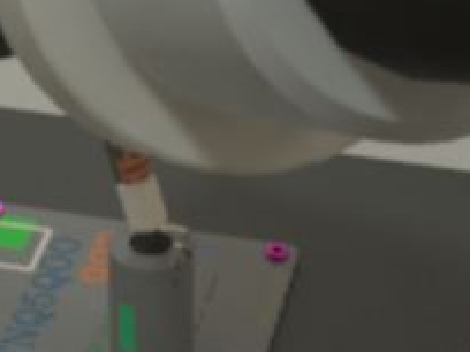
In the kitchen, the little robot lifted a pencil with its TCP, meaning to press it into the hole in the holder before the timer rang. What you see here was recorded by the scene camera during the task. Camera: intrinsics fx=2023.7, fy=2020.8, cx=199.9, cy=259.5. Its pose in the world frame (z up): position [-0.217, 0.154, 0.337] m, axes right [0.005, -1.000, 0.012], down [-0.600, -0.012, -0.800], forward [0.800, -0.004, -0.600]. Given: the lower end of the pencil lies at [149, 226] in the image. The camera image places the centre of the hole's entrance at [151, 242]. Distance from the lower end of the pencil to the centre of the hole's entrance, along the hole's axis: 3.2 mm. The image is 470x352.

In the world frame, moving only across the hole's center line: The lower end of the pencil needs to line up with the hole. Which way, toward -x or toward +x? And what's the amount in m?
0.0021 m -x
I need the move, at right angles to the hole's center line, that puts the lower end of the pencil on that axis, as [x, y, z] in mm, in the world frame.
[-2.1, -0.4, 0.0]
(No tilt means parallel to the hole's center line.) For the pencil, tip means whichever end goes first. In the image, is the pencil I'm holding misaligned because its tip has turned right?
Yes
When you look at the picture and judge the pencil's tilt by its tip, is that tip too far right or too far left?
The tip is too far right.
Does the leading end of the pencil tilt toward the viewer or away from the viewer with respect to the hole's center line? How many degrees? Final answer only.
15 degrees toward
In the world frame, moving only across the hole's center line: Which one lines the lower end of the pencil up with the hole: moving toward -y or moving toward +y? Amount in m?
0.0004 m -y
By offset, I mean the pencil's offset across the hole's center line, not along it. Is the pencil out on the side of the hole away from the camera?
Yes
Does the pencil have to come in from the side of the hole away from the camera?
Yes
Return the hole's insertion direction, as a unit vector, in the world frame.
[0.00, 0.00, -1.00]
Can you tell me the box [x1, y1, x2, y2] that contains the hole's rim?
[128, 229, 173, 255]
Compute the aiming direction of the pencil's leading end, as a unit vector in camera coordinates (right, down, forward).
[0.27, 0.90, 0.36]
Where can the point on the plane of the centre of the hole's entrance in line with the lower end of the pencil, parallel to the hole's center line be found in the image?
[149, 237]
